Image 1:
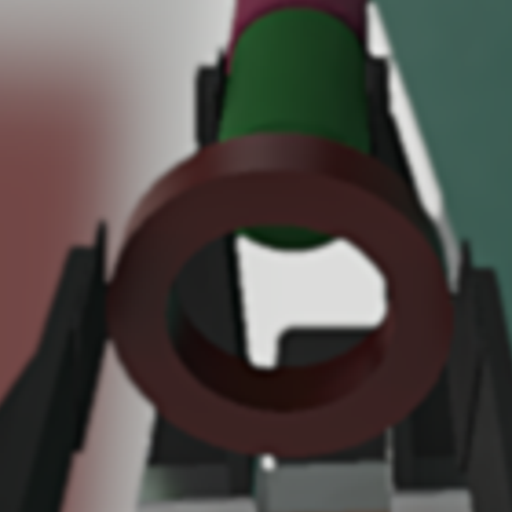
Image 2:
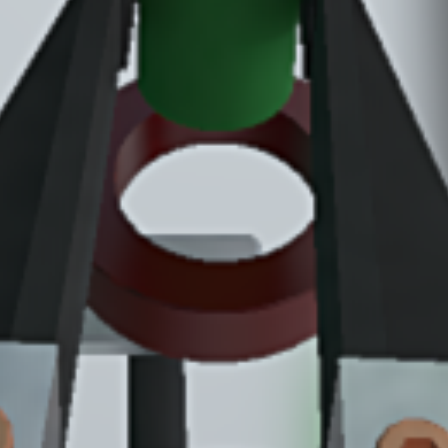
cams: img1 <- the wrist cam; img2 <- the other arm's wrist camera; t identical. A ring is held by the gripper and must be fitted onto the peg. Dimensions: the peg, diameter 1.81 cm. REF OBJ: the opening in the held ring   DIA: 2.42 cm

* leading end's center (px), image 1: (282, 278)
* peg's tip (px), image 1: (291, 198)
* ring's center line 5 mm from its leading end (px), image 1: (280, 304)
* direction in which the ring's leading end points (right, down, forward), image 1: [0.05, -0.47, 0.88]
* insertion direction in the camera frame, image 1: [0.03, -0.50, 0.87]
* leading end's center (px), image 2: (220, 172)
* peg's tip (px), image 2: (214, 87)
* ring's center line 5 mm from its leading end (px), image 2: (219, 202)
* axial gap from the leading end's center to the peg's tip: 7.1 mm
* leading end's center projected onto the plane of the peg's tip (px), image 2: (222, 125)
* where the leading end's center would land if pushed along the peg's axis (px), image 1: (285, 242)

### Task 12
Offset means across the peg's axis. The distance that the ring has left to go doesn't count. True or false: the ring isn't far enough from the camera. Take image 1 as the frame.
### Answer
False

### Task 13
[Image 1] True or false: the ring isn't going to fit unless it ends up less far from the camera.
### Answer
True

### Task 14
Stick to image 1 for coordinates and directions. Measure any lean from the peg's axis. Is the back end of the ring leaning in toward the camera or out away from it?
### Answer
toward

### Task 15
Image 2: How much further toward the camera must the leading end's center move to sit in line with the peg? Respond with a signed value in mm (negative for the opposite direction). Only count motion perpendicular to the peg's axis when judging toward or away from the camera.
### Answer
-6.0
